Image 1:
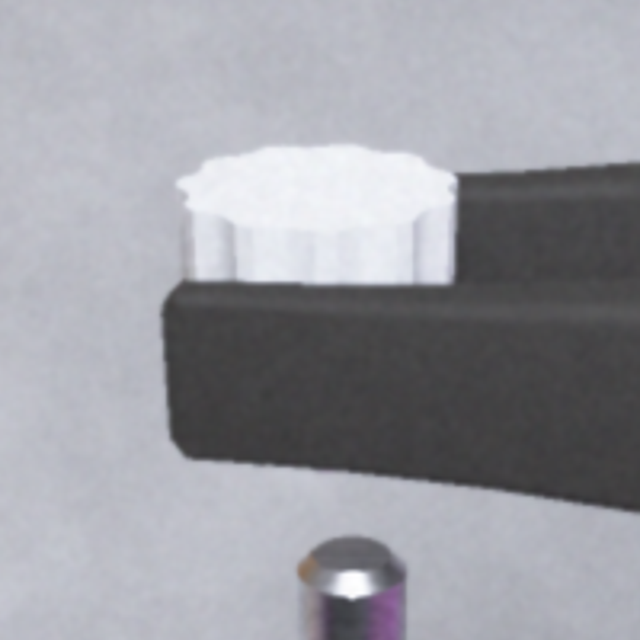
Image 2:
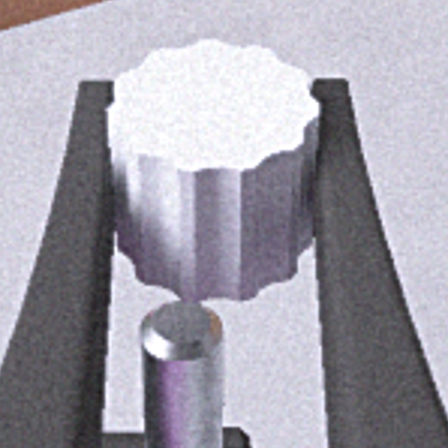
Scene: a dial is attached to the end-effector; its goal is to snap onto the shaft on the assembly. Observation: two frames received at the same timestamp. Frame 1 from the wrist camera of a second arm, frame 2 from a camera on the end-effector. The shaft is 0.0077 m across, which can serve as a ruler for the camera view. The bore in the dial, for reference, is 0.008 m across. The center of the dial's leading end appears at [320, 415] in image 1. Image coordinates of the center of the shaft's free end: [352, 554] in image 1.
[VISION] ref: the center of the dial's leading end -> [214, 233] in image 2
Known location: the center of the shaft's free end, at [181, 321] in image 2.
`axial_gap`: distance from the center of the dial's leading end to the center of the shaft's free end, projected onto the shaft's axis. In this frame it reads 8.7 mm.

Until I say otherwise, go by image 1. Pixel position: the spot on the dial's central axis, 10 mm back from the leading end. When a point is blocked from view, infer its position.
[318, 265]
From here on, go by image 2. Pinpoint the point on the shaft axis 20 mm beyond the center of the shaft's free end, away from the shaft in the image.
[177, 155]
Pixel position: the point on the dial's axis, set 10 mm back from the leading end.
[213, 148]
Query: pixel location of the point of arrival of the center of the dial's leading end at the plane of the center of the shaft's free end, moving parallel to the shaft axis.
[214, 302]
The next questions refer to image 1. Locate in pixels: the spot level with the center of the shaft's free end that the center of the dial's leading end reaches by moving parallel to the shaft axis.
[321, 532]
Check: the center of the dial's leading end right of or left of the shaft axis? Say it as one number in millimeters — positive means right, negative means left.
-2
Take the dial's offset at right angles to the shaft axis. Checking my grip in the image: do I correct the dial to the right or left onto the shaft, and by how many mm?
Right, 2 mm
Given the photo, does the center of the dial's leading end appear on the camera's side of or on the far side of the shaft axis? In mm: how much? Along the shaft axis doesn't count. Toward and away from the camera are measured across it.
Far side, 3 mm
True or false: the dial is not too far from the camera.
False
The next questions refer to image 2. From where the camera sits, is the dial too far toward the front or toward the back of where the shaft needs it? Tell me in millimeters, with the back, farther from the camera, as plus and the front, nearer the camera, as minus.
+2 mm
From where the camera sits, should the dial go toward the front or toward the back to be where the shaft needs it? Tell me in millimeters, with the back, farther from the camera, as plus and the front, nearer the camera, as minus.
-2 mm
